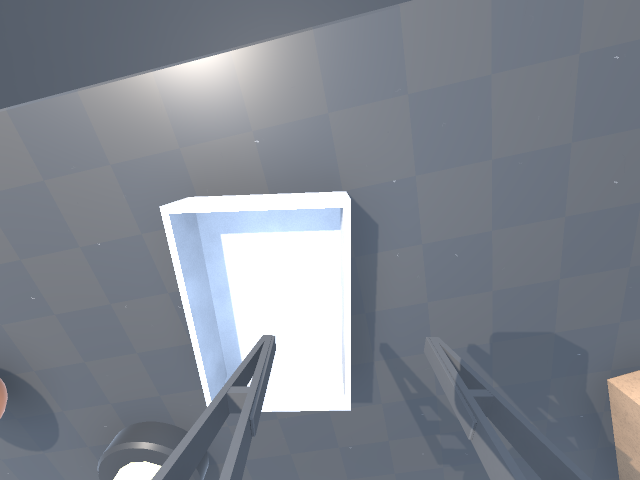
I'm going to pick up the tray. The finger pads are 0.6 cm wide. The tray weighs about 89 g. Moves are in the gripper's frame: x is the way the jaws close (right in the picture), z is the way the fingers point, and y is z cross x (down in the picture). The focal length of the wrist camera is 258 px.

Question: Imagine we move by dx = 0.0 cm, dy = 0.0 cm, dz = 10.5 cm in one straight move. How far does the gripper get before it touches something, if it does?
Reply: About 8.9 cm

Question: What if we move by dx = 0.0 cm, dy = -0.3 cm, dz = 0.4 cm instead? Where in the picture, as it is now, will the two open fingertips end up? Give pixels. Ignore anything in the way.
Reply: (277, 327) and (421, 329)

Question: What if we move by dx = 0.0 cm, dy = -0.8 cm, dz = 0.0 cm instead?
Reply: (274, 322) and (427, 323)

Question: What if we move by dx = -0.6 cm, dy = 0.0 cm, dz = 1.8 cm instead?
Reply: (269, 311) and (394, 313)

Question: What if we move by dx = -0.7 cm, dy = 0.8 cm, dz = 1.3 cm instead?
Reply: (265, 336) and (393, 338)

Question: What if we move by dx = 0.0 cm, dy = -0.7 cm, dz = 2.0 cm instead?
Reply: (283, 295) and (408, 297)

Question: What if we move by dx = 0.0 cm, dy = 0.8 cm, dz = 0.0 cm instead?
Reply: (276, 359) and (421, 361)
